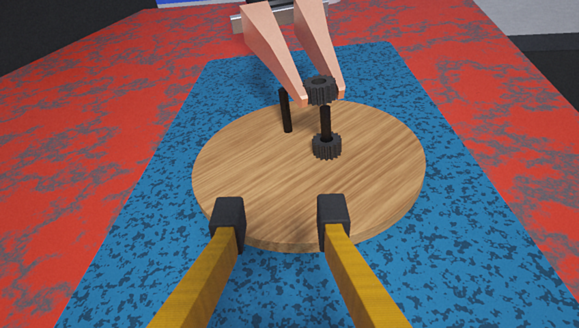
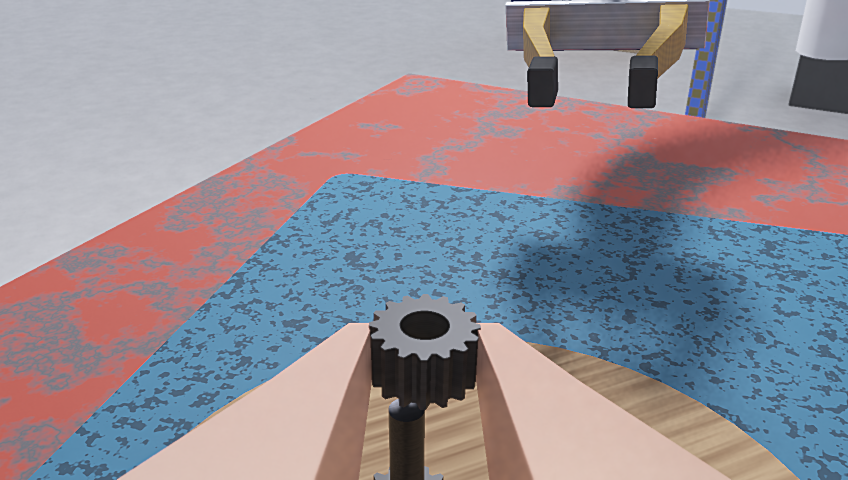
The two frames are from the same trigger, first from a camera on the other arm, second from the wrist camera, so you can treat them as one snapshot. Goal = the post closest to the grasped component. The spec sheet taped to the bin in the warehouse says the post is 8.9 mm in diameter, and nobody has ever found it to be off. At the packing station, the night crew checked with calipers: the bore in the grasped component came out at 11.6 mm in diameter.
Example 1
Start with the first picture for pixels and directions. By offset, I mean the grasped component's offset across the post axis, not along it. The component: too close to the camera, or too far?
Too close

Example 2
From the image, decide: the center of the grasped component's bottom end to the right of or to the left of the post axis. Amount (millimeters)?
3.4 mm left

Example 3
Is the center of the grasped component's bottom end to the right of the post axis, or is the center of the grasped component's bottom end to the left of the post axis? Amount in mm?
3.4 mm left

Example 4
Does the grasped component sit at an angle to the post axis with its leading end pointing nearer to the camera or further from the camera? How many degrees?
1° nearer
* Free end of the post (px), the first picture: (324, 107)
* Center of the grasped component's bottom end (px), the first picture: (320, 98)
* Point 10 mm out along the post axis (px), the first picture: (324, 96)
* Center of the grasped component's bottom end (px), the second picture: (423, 373)
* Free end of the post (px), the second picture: (406, 409)
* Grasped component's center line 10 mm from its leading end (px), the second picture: (424, 339)
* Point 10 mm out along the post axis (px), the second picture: (406, 376)
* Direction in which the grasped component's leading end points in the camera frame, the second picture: [-0.01, 0.87, 0.49]
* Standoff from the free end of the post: 9.7 mm
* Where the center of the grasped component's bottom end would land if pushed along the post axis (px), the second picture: (423, 405)
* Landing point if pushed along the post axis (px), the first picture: (320, 109)

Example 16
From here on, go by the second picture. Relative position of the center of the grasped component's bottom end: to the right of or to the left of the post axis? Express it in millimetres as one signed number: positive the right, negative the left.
4.2

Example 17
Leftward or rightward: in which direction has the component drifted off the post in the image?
Rightward
